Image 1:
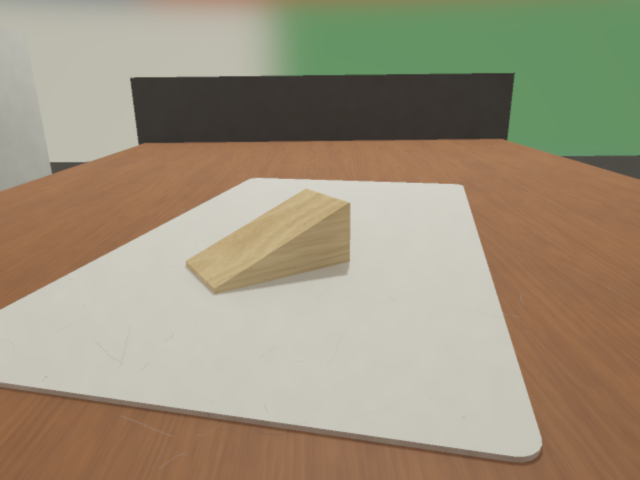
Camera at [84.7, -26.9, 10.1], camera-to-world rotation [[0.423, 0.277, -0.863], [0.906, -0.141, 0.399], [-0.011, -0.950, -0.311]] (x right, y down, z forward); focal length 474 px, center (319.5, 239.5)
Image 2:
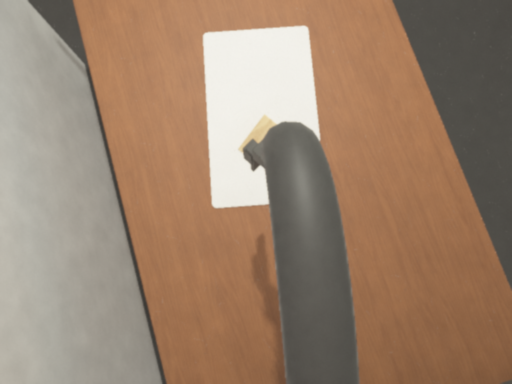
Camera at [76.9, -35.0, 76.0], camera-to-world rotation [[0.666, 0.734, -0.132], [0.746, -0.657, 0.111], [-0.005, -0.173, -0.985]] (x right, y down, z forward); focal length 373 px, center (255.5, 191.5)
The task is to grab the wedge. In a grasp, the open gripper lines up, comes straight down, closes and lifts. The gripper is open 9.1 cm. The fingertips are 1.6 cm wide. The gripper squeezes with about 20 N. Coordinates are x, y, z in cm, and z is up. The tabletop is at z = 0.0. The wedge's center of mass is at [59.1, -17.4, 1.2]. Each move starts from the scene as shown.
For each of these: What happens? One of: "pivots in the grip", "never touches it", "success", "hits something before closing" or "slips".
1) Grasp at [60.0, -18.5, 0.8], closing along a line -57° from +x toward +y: hits something before closing
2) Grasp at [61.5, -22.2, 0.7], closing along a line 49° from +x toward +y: slips
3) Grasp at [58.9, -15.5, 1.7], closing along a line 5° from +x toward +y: success
